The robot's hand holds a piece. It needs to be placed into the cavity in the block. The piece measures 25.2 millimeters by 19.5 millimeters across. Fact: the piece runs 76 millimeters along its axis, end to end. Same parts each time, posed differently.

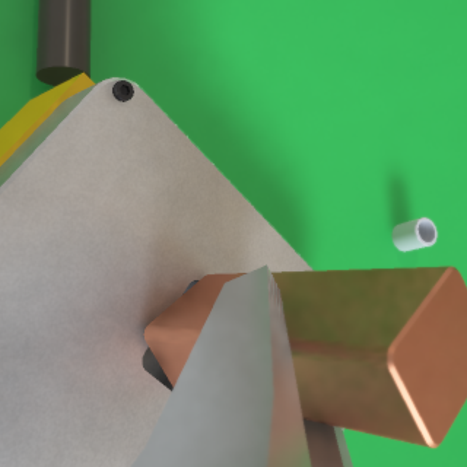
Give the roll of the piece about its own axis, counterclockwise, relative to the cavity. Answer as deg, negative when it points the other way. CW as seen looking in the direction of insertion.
-18
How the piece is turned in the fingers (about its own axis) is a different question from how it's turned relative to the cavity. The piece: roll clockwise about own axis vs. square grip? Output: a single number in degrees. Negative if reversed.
0
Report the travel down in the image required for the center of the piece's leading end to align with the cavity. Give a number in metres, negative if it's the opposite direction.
0.0024
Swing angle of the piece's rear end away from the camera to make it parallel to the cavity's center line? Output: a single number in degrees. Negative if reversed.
0
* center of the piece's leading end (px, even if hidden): (194, 330)
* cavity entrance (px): (193, 340)
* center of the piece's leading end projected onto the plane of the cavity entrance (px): (193, 330)
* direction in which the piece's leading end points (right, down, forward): [-0.66, 0.17, 0.74]

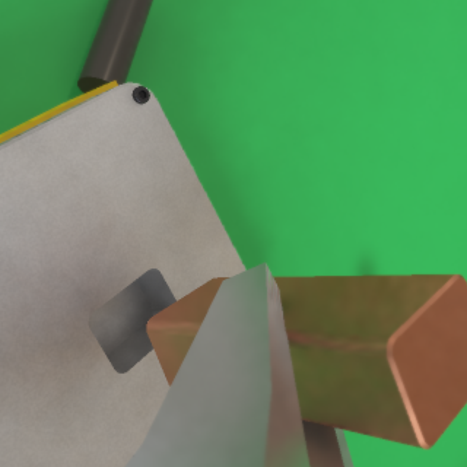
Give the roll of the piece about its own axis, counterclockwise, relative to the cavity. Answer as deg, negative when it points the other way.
-8
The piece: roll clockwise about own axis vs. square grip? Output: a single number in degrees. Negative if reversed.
8
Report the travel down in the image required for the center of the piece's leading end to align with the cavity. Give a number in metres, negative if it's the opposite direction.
-0.0004
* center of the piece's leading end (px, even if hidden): (196, 331)
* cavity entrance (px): (138, 319)
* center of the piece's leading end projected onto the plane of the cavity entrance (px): (143, 322)
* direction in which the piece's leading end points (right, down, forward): [-0.65, 0.17, 0.74]

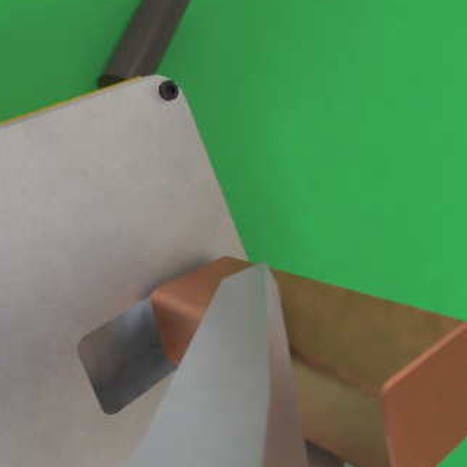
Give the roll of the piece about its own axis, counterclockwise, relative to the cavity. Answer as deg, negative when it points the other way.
-4
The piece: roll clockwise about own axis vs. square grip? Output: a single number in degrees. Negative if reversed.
12
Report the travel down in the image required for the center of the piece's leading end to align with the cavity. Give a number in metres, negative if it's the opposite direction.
0.0131
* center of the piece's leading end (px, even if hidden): (199, 305)
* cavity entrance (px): (136, 350)
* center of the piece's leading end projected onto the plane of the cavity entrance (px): (194, 305)
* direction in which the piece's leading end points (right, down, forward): [-0.62, -0.01, 0.78]
